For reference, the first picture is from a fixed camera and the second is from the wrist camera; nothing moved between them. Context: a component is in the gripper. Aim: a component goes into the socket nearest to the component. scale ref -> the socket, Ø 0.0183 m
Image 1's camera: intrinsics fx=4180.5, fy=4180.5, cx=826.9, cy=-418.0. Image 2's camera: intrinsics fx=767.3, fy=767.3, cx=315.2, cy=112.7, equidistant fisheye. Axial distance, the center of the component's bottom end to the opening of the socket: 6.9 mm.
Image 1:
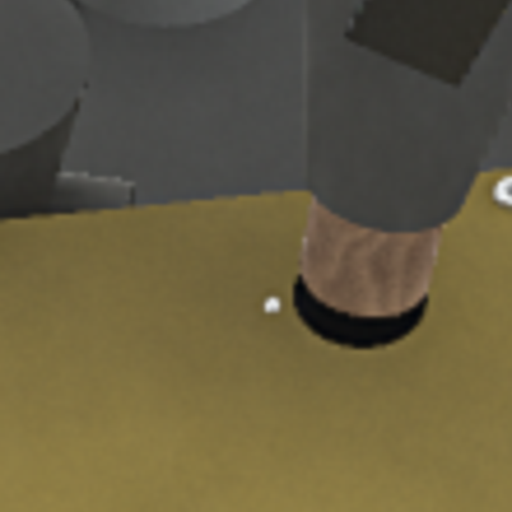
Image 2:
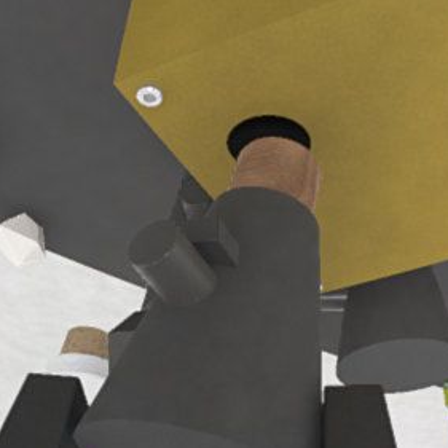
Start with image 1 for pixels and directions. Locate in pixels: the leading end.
(363, 276)

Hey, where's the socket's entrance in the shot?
(360, 296)

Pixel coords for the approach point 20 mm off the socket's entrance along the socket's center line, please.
(371, 195)

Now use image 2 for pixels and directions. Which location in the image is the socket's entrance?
(268, 144)

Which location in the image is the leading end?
(280, 166)

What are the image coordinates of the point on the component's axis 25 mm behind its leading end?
(254, 261)

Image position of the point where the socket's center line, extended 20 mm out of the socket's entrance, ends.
(268, 218)

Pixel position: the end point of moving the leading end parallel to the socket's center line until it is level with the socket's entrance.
(279, 142)

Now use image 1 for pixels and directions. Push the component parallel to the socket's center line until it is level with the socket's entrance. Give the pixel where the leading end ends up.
(359, 310)

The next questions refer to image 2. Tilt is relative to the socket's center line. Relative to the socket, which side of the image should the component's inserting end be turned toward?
Left

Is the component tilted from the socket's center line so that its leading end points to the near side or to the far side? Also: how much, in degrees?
Far side, 3°

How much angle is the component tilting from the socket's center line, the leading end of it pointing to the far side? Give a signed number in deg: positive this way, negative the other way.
3

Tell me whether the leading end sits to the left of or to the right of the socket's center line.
Right

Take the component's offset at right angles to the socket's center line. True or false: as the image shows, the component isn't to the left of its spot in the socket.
True

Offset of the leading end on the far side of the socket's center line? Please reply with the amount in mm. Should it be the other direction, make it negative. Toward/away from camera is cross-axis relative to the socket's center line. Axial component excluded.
-0.6
